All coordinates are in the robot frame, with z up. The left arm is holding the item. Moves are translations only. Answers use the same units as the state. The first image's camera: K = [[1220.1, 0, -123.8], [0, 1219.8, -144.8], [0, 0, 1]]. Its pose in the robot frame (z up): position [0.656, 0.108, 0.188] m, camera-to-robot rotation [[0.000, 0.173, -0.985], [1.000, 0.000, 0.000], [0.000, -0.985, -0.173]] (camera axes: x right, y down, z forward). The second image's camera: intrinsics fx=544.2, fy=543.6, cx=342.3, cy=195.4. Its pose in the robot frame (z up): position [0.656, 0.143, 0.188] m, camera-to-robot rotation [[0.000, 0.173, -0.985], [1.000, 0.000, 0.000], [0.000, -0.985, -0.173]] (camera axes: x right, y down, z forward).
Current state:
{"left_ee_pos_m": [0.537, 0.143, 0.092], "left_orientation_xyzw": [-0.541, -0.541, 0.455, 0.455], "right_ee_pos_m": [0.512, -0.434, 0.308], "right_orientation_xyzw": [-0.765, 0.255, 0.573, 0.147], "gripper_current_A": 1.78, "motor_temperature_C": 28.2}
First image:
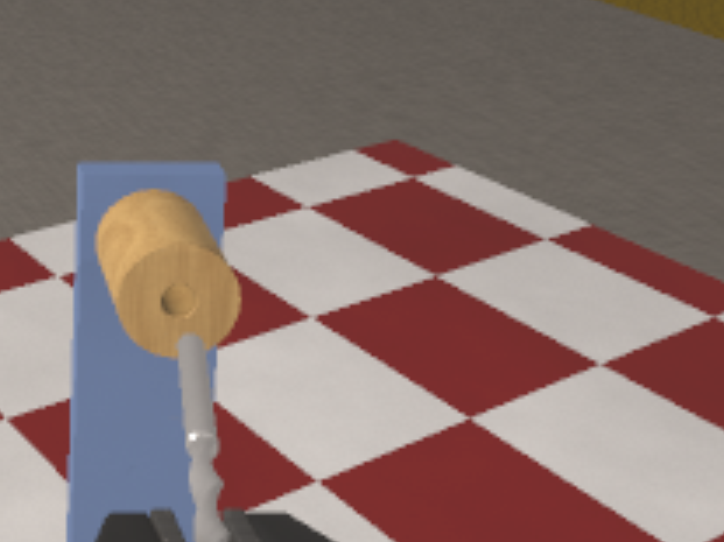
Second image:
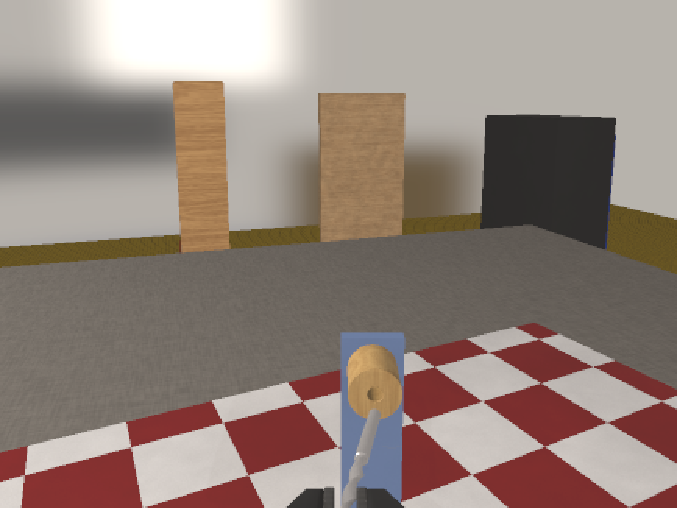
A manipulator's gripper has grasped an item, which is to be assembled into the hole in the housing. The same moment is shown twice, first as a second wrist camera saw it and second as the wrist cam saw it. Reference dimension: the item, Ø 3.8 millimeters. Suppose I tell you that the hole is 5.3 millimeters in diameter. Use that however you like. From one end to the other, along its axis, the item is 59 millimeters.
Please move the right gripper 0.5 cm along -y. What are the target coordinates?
[0.512, -0.439, 0.308]
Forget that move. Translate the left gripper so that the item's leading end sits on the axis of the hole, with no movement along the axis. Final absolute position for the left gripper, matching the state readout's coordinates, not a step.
[0.537, 0.144, 0.093]
